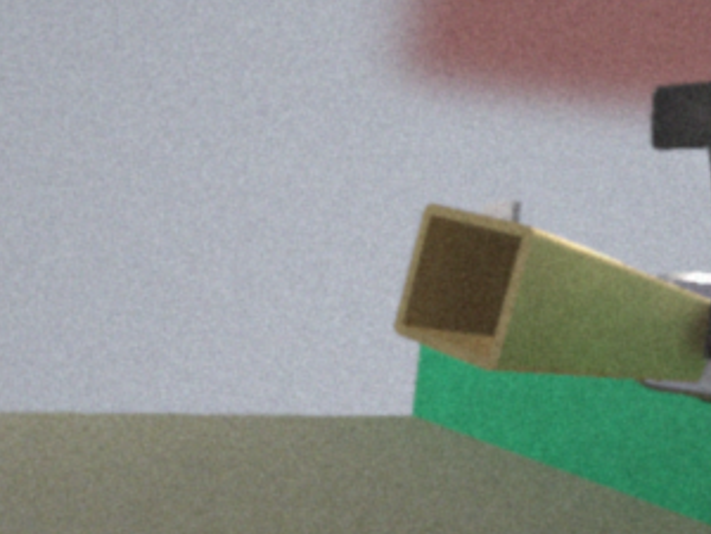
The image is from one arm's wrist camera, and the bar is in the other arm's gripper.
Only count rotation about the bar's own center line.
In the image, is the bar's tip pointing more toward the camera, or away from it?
Toward
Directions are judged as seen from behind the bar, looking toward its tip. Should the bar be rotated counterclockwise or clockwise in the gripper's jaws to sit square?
Clockwise
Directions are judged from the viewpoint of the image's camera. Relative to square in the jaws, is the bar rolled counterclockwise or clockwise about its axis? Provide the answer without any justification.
Clockwise
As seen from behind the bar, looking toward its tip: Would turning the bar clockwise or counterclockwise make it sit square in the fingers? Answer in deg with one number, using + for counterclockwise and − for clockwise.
-10
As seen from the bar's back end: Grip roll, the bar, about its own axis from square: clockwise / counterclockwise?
Counterclockwise
